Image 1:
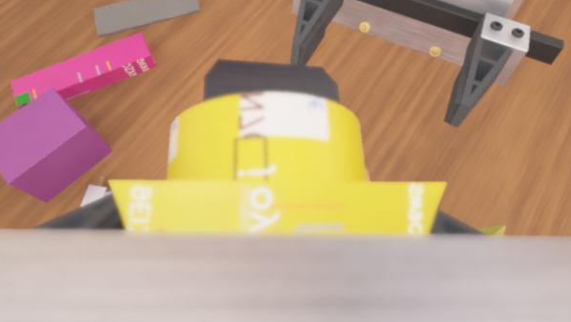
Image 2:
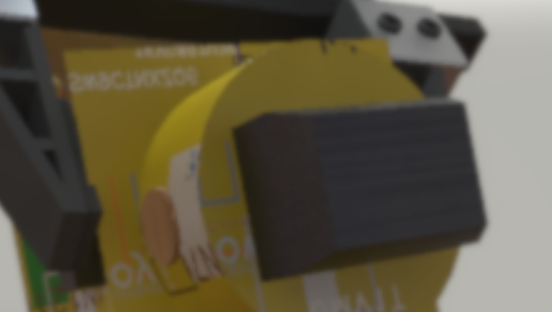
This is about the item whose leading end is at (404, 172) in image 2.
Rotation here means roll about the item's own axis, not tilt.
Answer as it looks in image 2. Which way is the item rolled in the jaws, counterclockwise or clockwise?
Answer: counterclockwise
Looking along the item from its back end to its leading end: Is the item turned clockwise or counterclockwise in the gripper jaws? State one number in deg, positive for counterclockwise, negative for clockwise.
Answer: -9
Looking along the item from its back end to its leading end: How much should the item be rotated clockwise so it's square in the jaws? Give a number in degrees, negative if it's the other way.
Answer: -9
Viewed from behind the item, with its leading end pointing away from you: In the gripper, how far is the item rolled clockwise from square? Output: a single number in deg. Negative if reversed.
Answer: 9
